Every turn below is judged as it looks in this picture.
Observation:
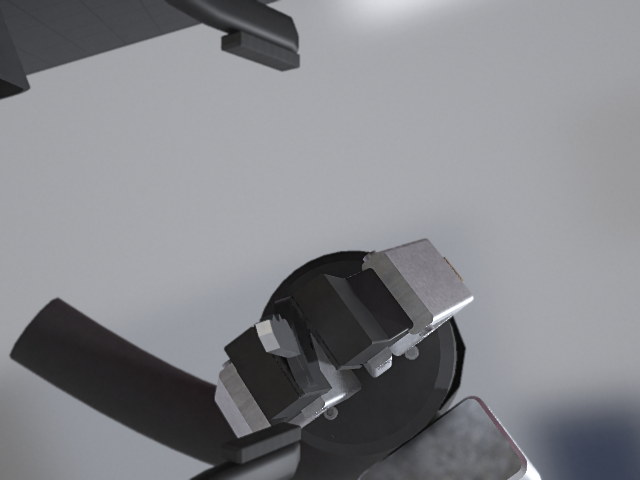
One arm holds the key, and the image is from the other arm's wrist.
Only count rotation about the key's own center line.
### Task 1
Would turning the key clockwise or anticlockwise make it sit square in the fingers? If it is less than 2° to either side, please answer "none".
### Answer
Anticlockwise
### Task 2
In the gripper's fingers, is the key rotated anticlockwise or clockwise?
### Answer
Clockwise
